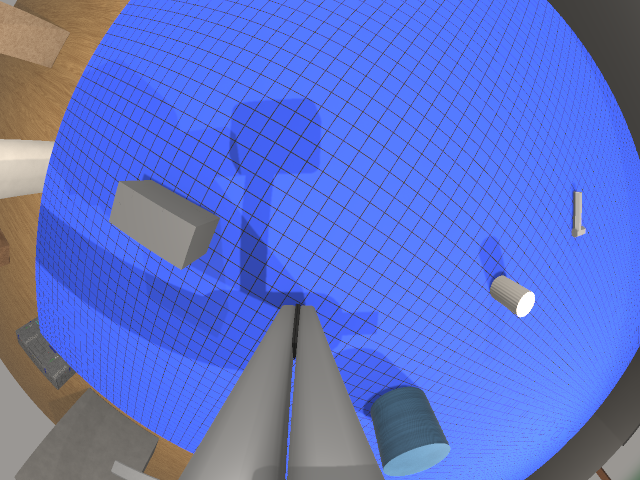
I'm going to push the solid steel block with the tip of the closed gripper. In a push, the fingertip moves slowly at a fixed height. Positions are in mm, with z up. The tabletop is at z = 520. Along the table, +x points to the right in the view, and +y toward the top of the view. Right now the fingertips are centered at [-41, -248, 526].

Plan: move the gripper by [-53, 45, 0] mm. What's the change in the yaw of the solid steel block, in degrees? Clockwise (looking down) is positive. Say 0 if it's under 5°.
0

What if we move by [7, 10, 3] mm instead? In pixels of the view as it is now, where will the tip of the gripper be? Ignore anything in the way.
[309, 300]
